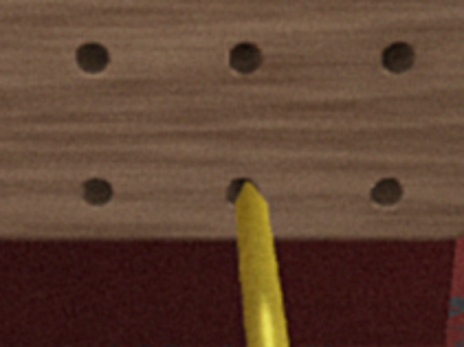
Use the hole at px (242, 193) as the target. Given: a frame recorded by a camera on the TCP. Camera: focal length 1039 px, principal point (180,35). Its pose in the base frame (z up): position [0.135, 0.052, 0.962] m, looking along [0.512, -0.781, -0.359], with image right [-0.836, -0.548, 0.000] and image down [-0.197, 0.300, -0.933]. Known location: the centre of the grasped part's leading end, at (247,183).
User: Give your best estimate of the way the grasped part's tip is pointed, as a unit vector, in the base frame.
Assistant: [0.55, -0.84, 0.00]
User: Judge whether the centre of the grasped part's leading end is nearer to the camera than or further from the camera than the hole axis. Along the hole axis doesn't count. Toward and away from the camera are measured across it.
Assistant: Nearer
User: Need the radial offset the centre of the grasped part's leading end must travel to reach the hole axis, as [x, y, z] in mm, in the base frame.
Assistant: [-0.4, -0.3, -10.1]
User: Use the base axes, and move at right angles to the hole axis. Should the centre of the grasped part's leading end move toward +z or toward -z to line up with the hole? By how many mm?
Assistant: 10.1 mm -z
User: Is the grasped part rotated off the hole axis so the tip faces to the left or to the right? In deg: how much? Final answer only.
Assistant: 0 degrees
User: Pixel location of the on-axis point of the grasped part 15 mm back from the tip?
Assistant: (257,259)
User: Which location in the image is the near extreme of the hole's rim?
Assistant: (240,179)
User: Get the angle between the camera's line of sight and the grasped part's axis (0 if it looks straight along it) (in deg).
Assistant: 29
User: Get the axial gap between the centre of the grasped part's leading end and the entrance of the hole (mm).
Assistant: 15.4
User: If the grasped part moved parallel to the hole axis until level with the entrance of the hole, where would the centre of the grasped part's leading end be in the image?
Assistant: (240,122)
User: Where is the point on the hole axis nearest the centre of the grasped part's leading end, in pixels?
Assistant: (249,261)
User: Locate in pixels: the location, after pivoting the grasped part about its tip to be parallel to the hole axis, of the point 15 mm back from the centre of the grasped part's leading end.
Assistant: (257,259)
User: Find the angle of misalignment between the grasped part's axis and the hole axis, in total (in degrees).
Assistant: 0
